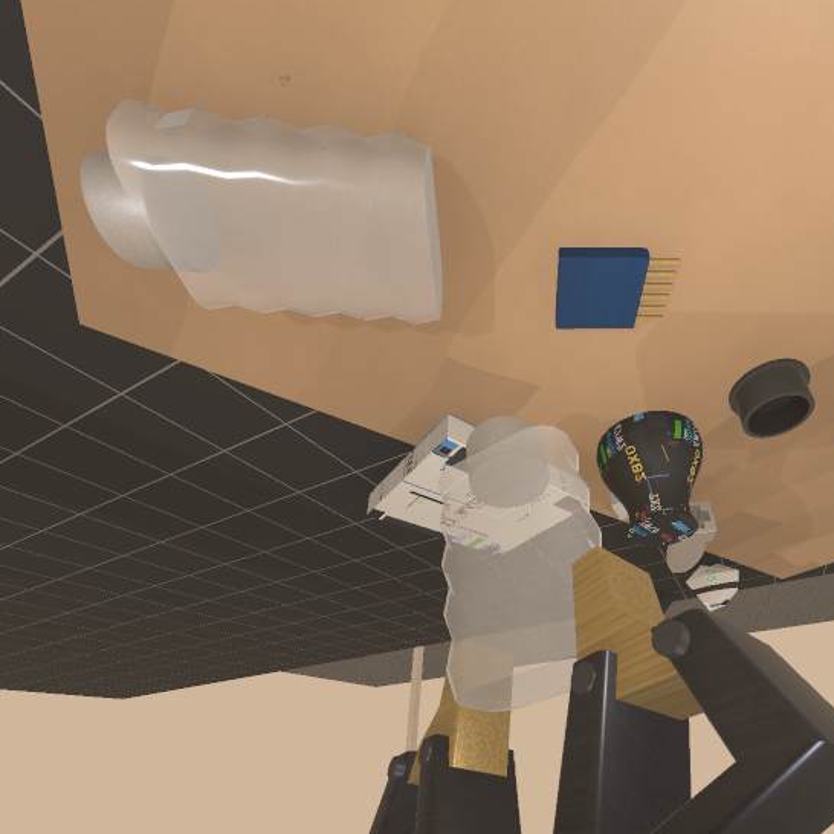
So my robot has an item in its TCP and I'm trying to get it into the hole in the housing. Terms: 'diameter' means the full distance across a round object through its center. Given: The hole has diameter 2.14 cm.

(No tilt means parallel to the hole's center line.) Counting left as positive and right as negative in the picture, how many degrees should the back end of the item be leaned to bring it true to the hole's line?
9°

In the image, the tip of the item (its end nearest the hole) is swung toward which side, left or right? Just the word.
left

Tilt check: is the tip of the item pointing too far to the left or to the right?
left

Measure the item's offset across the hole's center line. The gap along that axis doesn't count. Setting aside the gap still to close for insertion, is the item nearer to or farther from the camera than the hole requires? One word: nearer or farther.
nearer

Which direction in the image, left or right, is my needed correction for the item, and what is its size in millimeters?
Right, 84.4 mm

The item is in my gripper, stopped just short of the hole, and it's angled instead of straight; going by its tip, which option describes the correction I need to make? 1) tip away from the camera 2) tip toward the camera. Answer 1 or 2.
2
